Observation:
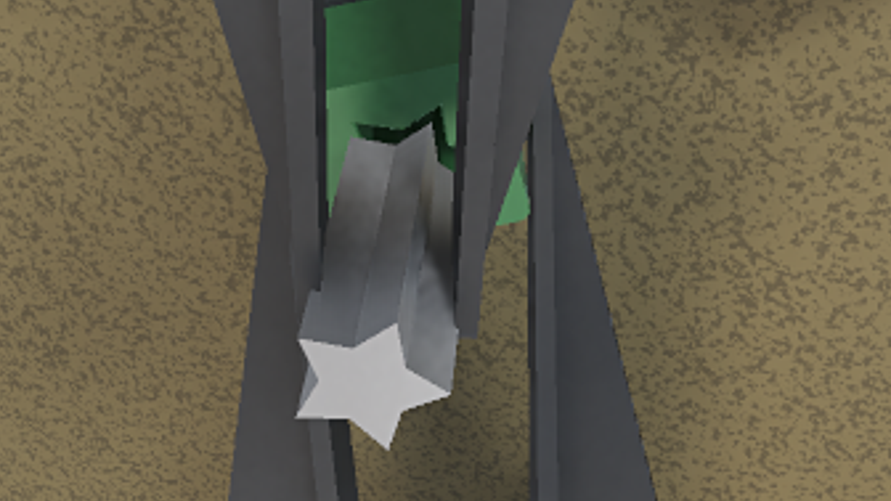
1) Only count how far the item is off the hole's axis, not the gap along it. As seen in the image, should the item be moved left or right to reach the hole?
Right

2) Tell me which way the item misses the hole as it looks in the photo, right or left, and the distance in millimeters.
Left, 0.8 millimeters

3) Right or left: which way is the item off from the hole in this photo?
It's off to the left.

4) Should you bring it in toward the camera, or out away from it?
Out away from it

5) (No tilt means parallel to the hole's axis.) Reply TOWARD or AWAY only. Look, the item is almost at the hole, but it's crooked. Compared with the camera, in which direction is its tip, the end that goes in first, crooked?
AWAY

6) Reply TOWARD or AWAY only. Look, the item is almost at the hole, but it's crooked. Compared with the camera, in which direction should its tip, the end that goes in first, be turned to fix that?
TOWARD

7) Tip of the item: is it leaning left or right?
Right.

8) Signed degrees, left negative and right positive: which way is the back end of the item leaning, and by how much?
-6°

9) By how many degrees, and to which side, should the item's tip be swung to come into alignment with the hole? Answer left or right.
6 degrees, left
